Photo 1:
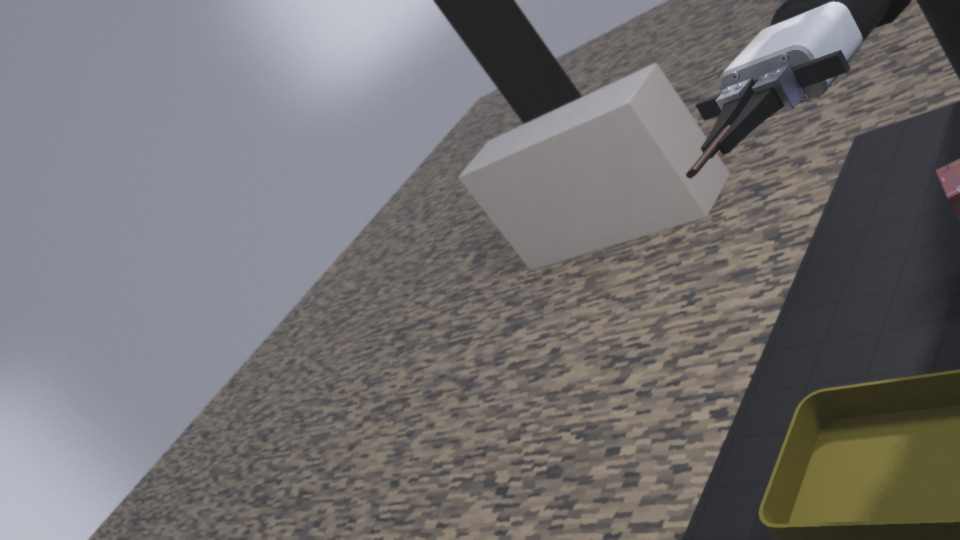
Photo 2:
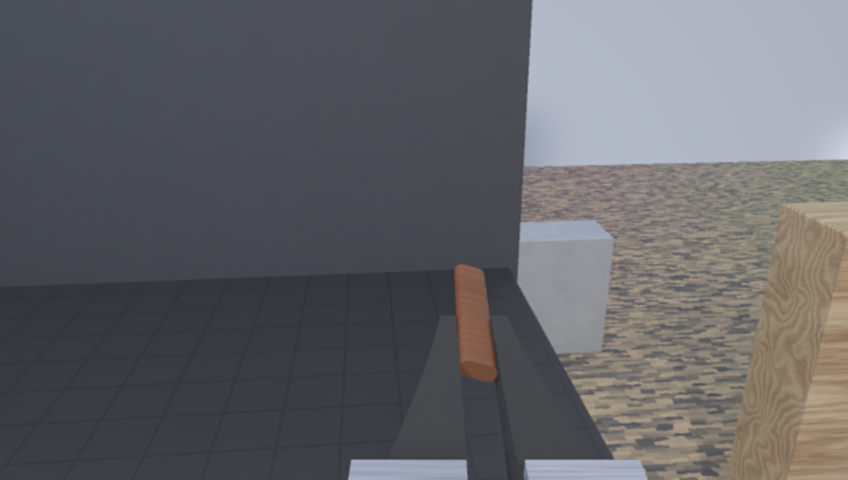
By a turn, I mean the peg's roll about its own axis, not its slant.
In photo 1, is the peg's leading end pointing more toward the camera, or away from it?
Toward

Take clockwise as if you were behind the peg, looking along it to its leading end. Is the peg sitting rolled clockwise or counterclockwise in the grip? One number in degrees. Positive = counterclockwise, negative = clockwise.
-16.7

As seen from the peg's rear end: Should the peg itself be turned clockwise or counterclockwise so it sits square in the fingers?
Counterclockwise

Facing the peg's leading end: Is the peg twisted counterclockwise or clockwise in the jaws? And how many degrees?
16.7 degrees counterclockwise

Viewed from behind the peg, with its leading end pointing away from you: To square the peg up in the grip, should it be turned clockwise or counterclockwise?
Counterclockwise
